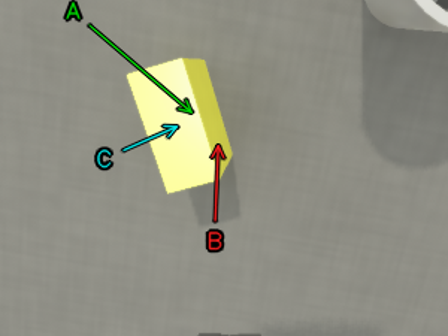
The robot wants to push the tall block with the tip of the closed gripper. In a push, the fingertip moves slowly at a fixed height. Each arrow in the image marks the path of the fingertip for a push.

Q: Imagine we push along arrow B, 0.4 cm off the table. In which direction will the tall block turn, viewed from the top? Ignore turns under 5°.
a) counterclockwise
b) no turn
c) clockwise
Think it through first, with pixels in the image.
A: The push goes from (215, 220) to (218, 145).
In the image, it goes mostly up.
The center of mass is at (187, 120). Projected to the push's height, it's at (196, 115).
The push's line passes right of the center of mass.
Pushing up, right of the center of mass, turns it counterclockwise.
Answer: a
